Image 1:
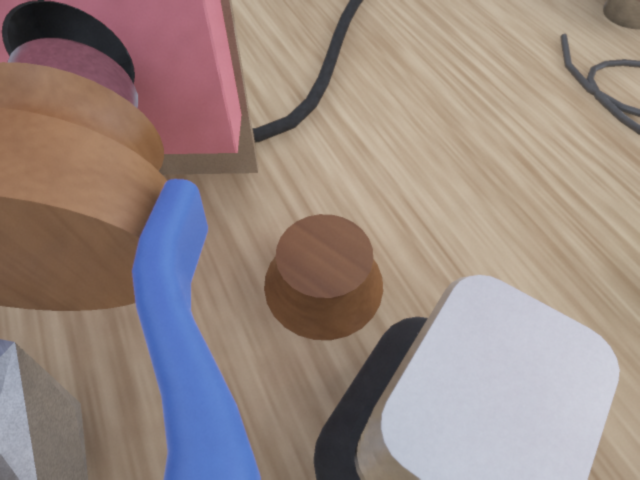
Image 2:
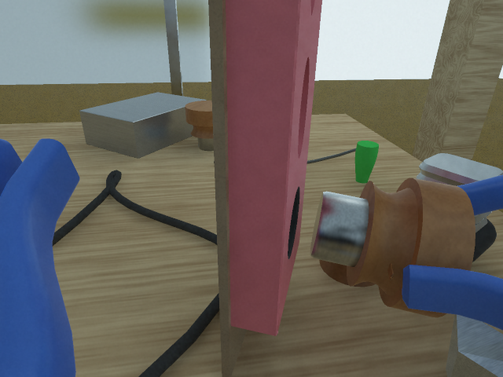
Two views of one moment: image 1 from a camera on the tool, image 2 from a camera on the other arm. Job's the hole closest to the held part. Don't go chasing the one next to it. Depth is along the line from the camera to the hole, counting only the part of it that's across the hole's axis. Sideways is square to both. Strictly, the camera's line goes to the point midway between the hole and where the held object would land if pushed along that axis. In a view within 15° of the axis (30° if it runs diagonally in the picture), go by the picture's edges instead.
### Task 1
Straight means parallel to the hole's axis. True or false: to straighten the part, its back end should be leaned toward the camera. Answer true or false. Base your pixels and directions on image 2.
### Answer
true
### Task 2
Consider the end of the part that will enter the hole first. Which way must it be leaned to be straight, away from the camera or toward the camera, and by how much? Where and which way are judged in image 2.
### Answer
Away from the camera, 5°
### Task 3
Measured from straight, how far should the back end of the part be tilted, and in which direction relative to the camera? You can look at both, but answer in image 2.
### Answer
5°, toward the camera
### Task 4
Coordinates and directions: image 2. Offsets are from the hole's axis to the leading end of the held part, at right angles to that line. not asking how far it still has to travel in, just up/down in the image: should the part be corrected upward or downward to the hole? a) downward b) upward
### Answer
a
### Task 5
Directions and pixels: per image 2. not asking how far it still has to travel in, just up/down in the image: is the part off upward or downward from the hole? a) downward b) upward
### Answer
b
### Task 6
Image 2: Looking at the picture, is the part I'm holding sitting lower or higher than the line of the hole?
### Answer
higher
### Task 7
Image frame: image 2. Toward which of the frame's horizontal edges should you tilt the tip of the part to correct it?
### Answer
Toward the bottom edge
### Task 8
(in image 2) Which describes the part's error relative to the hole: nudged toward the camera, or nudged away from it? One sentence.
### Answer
It's nudged away from the camera.
